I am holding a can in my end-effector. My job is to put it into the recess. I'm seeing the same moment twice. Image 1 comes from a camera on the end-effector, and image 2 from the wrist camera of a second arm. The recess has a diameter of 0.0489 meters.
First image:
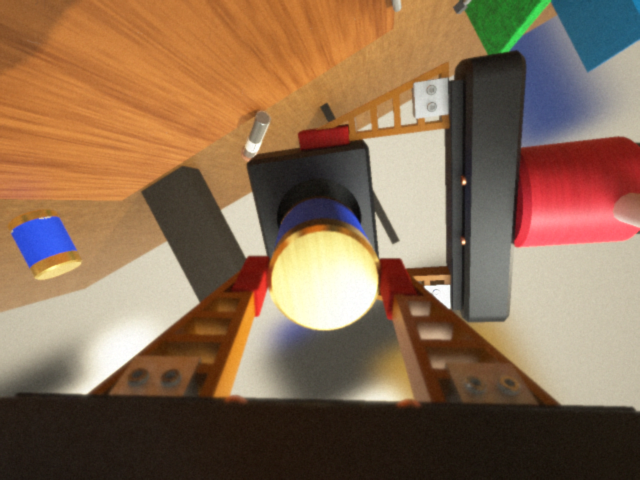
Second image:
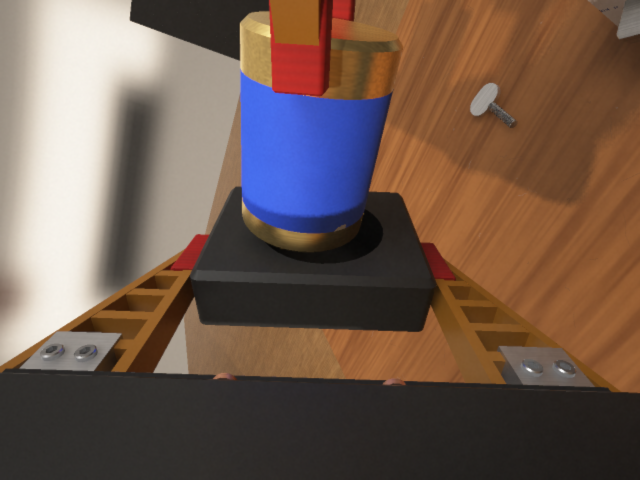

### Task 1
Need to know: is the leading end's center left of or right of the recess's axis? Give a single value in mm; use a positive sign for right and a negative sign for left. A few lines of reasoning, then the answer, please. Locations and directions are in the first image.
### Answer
Leading end at (319, 234), recess at (319, 220)
Gap along the axis ≈ 3.0 mm
Pushed straight in, it lands at (319, 232)
Its miss has a component of 1.6 px right
Scale that way ≈ 1.72 px/mm
Offset = 1.6 / 1.72 = 0.9 mm
Final answer: 0.9

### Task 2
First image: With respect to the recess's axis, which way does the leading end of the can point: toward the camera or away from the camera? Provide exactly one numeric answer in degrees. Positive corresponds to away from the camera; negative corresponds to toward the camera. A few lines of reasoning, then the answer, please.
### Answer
If it were straight, the can would be seen about 22° from end-on
It's seen about 17° from end-on
Its back end leans 22 - 17 = 5° toward the camera, so its leading end points away from the camera
Final answer: 5

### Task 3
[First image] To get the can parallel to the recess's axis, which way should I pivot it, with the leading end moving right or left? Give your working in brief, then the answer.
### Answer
Leading end at (319, 234)
50 mm back along its center line: (323, 266)
If it were straight, that would be at (317, 276)
The difference has a component of 5.1 px right
At about 2.24 px/mm, that's 5.1 / 2.24 = 2.3 mm
Its back end leans asin(2.3 / 50) = 3° that way, so its leading end points left
Final answer: right

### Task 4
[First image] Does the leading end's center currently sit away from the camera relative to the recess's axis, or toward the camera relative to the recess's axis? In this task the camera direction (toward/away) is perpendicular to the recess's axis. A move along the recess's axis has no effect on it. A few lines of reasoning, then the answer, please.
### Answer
The first image: leading end at (319, 234), recess at (319, 220)
The second image: leading end at (302, 217), recess at (321, 226)
Let g be the gap along the axis, d the offset away from the first image's camera, and s the offset to the right in the first image
s ≈ 0.9 mm
In the first image it looks 8.5 mm out along the axis: 0.34 g + 0.94 d - 0.01 s = 8.5
In the second image it looks 2.8 mm out along the axis: 0.85 g + 0.1 d - 0.52 s = 2.8
Solving: g = 2.9 mm, d = 8.0 mm
Final answer: away
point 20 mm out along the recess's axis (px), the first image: (318, 232)
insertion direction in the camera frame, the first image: [0.02, -0.39, 0.92]
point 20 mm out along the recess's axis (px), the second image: (323, 179)
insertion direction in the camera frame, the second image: [-0.04, 0.83, 0.56]
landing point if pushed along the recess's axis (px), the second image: (301, 224)
